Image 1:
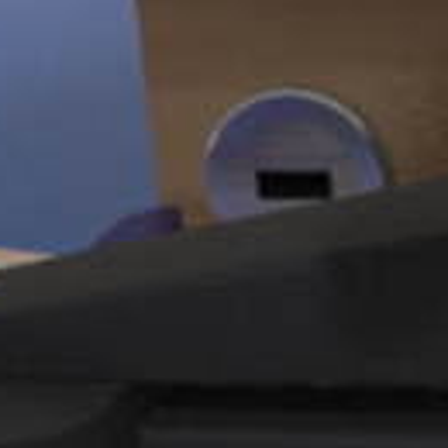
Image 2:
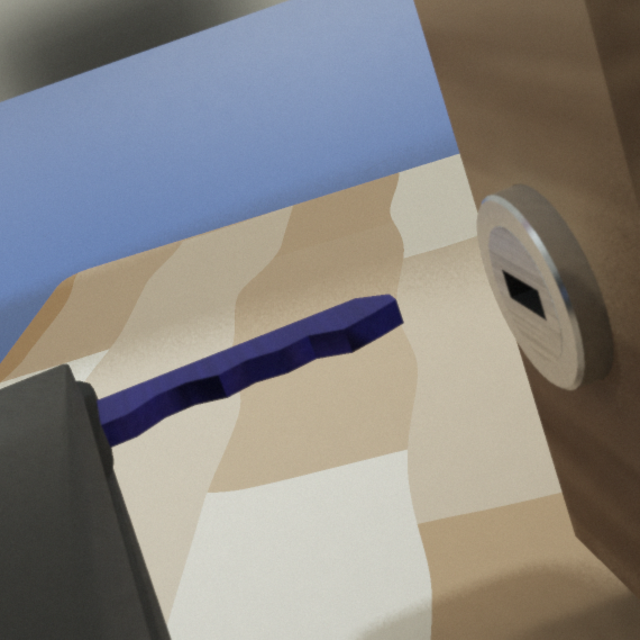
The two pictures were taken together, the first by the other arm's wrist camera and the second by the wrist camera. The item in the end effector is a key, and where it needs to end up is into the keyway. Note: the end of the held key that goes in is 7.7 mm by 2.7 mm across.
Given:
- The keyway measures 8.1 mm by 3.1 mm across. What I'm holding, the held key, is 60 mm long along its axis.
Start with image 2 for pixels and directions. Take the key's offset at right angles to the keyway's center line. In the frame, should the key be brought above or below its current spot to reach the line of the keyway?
Below
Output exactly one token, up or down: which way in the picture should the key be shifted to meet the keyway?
down
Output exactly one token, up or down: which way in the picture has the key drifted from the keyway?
up
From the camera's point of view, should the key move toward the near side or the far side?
Toward the near side.
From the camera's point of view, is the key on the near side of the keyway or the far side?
The far side.
